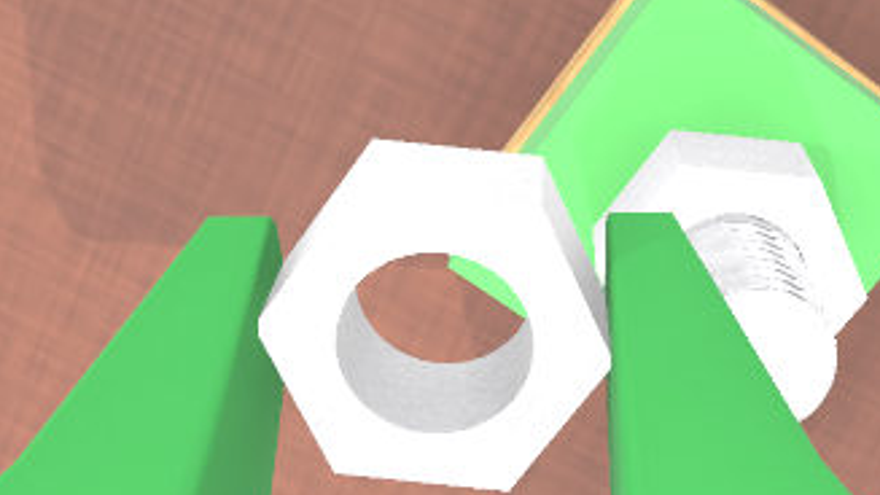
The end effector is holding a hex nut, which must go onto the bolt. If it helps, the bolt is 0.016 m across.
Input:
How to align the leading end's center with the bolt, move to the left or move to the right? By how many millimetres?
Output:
28 mm right

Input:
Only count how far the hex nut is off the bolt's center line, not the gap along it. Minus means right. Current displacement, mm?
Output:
28 mm

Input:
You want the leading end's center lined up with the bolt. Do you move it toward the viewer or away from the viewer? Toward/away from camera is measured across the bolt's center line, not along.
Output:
Away

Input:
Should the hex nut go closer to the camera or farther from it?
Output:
Farther

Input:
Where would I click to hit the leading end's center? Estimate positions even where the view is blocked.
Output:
[445, 281]

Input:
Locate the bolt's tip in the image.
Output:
[756, 365]

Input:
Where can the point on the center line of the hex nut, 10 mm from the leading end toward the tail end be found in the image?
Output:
[437, 327]

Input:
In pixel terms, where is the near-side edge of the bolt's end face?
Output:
[752, 296]

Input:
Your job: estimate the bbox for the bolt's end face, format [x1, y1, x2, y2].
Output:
[680, 295, 832, 433]

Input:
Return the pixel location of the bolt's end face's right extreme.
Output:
[832, 359]

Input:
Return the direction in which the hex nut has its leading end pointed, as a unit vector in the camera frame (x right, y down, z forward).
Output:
[0.03, -0.35, 0.94]

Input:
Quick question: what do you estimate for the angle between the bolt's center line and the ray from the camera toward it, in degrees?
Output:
26

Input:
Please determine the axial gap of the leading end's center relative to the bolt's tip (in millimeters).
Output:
6

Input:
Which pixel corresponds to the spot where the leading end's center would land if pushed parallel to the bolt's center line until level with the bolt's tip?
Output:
[448, 258]

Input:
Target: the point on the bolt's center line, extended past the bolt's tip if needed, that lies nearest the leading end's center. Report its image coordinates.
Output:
[764, 392]

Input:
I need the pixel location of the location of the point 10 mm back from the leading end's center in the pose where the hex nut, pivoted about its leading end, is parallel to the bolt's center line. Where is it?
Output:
[437, 326]

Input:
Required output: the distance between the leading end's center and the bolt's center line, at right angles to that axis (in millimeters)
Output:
31
